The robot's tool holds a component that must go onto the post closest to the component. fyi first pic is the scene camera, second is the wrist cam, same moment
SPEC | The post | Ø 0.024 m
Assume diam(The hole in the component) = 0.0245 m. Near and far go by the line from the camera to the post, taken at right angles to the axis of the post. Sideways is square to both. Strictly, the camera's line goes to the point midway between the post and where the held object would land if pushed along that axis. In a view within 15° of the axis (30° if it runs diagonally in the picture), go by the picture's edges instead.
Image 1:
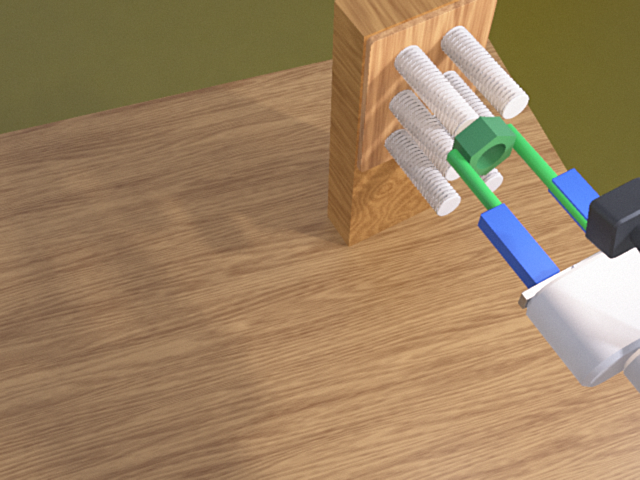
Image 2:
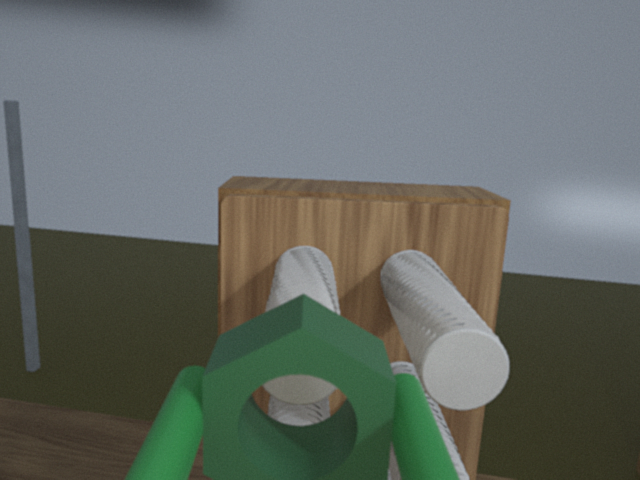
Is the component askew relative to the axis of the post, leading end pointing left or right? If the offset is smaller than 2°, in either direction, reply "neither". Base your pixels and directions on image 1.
neither

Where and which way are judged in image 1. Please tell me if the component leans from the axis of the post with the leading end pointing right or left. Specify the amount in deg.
right, 0.3°

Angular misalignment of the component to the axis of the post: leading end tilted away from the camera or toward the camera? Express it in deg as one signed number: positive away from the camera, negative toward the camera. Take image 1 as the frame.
-0.2
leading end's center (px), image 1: (474, 136)
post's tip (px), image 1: (468, 129)
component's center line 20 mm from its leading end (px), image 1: (490, 156)
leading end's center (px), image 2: (300, 380)
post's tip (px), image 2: (300, 365)
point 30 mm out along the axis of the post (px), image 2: (297, 434)
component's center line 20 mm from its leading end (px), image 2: (297, 428)
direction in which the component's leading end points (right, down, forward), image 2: [-0.01, -0.24, 0.97]
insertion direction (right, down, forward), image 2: [-0.02, -0.23, 0.97]
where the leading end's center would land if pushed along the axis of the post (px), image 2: (300, 365)
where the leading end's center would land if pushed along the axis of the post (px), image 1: (468, 129)

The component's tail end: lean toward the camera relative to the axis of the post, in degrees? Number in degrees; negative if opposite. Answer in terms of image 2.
-0.4

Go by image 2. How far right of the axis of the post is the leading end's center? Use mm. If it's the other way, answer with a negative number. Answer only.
0.1
